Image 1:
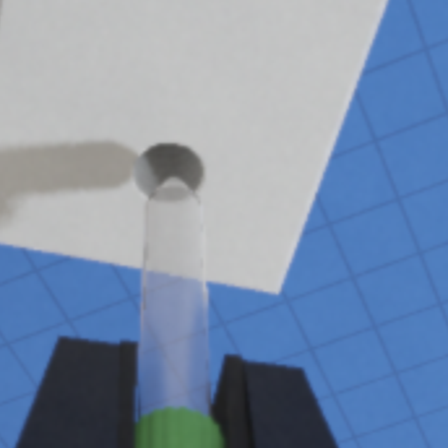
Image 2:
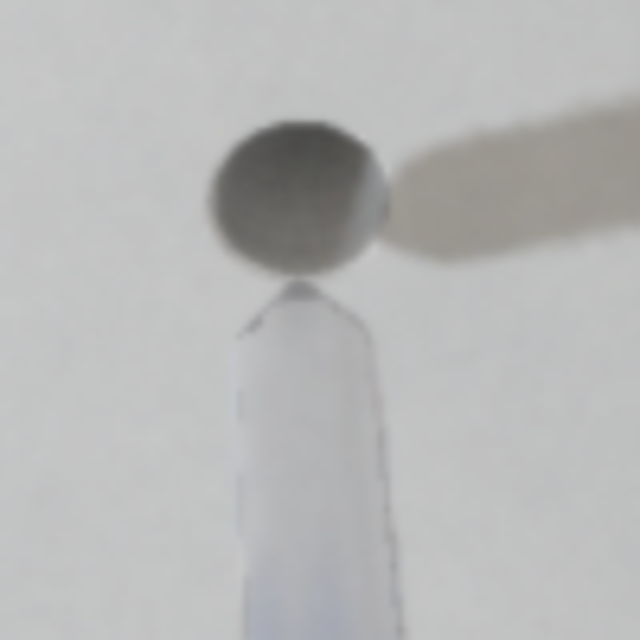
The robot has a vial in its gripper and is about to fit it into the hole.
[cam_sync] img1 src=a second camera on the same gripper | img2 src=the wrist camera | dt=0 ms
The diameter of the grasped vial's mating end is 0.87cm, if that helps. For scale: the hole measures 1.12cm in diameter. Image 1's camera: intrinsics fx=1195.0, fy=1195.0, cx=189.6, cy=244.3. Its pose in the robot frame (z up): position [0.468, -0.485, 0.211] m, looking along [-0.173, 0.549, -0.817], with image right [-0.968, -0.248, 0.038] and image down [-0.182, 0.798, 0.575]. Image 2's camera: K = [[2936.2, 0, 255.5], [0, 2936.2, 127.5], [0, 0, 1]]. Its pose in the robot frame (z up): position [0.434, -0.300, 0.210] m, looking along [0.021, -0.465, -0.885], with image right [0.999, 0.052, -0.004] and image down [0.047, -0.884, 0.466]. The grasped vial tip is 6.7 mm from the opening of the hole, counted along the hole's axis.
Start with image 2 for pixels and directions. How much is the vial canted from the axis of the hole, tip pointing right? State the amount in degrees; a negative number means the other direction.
-1
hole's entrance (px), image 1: [168, 174]
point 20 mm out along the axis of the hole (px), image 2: [305, 375]
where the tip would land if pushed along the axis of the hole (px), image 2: [298, 240]
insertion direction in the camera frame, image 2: [0.00, -0.47, 0.88]
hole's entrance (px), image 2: [301, 202]
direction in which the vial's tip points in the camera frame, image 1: [-0.01, -0.57, 0.82]
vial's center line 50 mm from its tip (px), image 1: [174, 405]
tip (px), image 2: [299, 294]
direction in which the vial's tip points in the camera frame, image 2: [-0.02, -0.47, 0.88]
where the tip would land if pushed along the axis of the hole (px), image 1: [172, 160]

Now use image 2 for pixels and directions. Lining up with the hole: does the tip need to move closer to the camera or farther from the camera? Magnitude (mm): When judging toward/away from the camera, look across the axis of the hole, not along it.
closer, 2.7 mm

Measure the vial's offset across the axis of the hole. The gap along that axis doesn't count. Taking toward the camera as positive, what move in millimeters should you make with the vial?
2.7 mm
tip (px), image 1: [173, 182]
